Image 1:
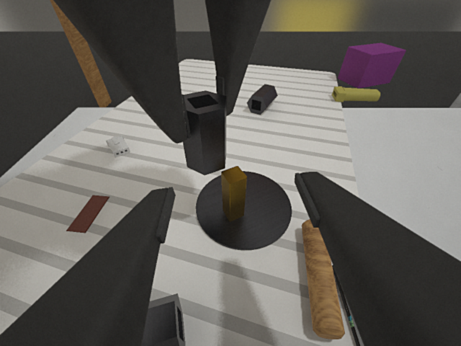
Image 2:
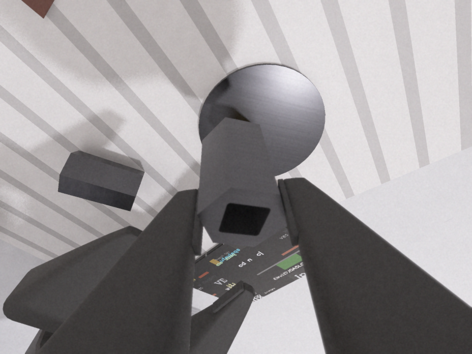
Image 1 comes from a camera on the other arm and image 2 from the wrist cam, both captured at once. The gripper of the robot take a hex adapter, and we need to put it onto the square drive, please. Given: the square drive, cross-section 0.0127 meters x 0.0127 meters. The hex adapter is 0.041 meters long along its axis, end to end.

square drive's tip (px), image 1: (233, 174)
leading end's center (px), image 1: (207, 161)
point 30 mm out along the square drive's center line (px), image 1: (234, 134)
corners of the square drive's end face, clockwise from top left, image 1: (220, 171), (237, 165), (247, 177), (229, 184)
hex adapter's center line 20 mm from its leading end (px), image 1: (205, 135)
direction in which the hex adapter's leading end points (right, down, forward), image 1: [-0.01, 0.72, 0.69]
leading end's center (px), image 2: (235, 145)
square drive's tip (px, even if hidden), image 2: (248, 175)
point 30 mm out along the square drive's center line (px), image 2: (255, 223)
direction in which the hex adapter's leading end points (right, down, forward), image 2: [-0.07, -0.63, 0.77]
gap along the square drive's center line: 3.0 mm
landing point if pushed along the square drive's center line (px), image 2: (234, 142)
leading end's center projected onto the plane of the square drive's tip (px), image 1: (207, 164)
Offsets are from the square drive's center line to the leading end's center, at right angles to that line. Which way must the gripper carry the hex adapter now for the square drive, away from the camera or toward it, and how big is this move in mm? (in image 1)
Toward the camera, 10.5 mm.
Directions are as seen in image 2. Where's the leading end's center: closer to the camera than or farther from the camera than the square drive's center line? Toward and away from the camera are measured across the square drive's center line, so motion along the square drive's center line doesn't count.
closer
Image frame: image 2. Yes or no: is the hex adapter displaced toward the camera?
Yes
